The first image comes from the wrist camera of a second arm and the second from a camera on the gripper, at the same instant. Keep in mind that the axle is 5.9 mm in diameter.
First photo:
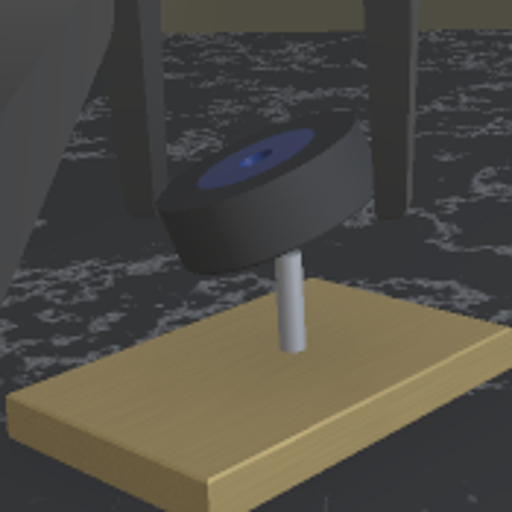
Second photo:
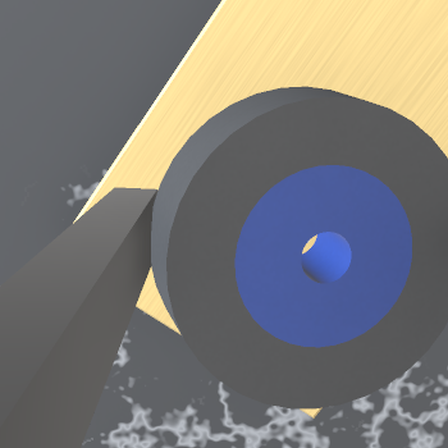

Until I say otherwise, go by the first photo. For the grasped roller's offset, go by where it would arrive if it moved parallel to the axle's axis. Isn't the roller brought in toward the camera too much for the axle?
Yes

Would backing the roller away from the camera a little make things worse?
No

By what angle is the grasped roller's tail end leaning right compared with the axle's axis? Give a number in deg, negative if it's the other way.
-20.2

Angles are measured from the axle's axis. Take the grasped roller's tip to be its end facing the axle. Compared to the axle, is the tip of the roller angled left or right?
Right.

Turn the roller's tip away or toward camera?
toward
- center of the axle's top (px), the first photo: (287, 252)
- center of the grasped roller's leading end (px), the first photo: (283, 220)
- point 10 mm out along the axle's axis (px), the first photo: (285, 208)
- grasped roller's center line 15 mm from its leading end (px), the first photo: (256, 158)
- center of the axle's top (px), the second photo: (295, 231)
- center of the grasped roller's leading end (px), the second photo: (294, 232)
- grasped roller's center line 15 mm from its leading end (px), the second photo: (326, 257)
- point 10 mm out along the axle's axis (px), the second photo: (293, 252)
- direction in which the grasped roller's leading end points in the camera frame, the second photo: [-0.32, -0.20, 0.93]
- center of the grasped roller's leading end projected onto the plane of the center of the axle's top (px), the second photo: (296, 216)
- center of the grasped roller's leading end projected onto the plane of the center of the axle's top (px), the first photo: (285, 256)
